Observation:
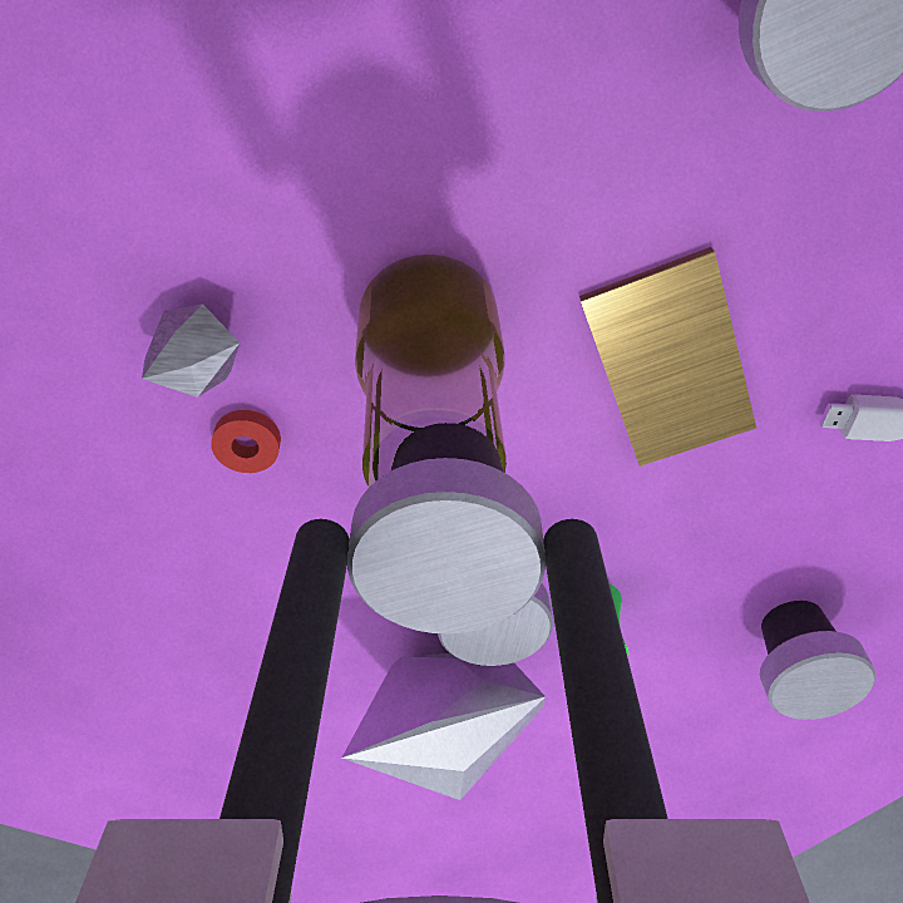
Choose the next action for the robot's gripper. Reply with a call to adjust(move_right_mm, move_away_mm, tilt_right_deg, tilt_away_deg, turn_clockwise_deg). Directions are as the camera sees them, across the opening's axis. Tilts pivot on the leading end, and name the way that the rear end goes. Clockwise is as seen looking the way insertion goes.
adjust(-2.6, 3.4, 2, 0, 0)

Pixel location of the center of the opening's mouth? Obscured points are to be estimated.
[434, 467]

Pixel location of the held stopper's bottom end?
[447, 466]

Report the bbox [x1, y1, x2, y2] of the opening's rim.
[372, 417, 496, 513]

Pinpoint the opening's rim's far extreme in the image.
[437, 513]

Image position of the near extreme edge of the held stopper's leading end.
[445, 423]

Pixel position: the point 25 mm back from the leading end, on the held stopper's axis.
[446, 551]

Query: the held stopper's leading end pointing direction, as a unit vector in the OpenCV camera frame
[0.00, -0.61, 0.79]

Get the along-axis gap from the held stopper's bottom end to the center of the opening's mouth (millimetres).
4 mm

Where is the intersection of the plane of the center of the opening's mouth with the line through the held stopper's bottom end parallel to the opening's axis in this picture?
[446, 454]

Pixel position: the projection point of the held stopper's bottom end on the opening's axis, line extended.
[435, 479]

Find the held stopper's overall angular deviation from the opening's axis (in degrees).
2°
